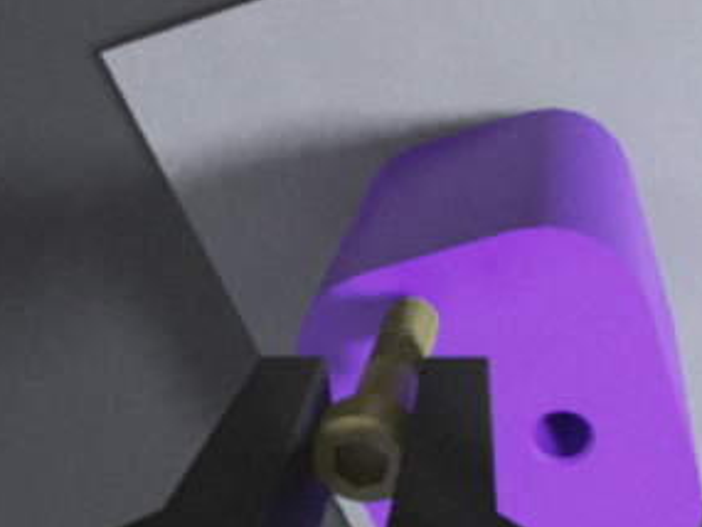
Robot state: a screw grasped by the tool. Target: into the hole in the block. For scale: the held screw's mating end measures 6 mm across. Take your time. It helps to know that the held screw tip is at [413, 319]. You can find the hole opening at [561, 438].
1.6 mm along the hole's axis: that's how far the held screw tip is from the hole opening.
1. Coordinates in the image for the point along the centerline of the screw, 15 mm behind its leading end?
[388, 387]

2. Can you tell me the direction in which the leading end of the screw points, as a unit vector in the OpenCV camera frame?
[0.03, -0.52, 0.85]

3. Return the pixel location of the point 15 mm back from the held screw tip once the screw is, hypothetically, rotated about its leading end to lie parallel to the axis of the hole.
[393, 389]

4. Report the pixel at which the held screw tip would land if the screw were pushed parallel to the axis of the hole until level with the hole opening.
[415, 313]

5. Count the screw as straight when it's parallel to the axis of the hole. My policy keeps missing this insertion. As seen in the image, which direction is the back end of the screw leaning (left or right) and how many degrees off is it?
Left, 1.8 degrees

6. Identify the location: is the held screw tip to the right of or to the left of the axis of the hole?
left

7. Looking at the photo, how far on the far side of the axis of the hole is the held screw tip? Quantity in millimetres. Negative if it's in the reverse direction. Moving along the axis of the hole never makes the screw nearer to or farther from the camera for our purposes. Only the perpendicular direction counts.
-14.0

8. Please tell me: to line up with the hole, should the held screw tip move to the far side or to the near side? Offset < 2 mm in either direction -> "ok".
far side

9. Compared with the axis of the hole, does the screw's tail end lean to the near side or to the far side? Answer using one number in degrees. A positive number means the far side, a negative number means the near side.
-0.6
